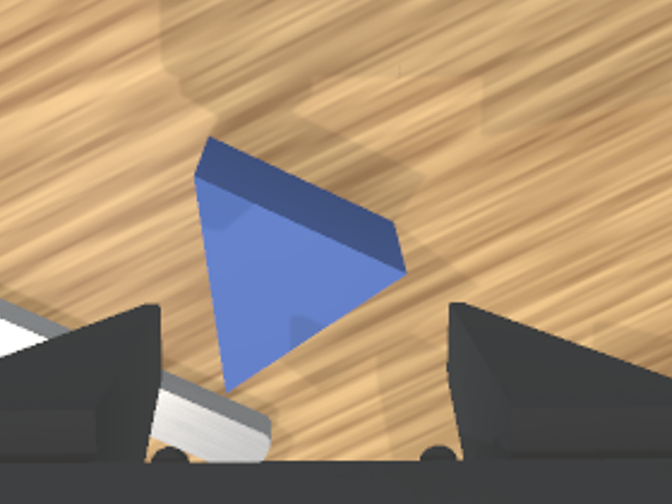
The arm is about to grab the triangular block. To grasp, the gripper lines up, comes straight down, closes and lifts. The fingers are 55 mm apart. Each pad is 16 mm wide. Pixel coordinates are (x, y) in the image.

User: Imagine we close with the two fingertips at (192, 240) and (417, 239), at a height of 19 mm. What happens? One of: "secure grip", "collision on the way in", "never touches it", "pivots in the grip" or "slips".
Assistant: secure grip
